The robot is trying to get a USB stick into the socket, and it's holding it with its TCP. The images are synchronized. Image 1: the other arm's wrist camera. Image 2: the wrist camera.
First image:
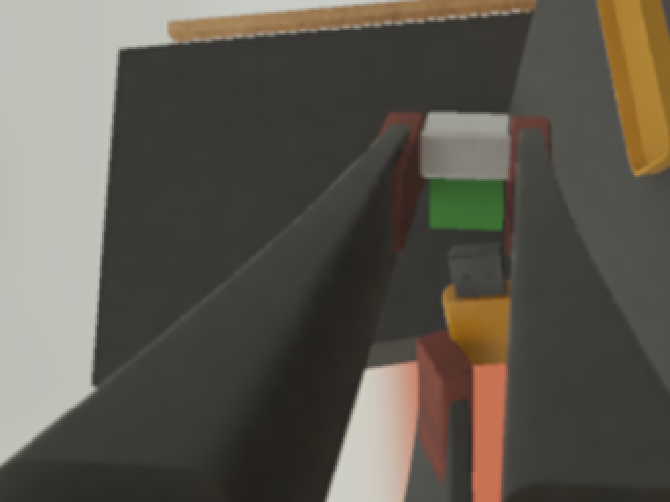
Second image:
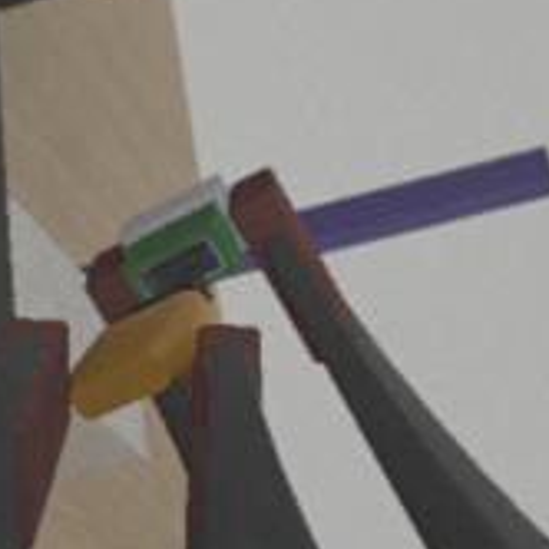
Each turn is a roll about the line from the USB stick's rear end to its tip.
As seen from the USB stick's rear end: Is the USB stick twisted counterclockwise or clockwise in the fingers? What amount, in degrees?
30 degrees counterclockwise
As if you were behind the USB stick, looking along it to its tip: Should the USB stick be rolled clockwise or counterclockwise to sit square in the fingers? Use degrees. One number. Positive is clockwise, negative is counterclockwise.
30
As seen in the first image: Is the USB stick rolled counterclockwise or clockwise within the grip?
clockwise
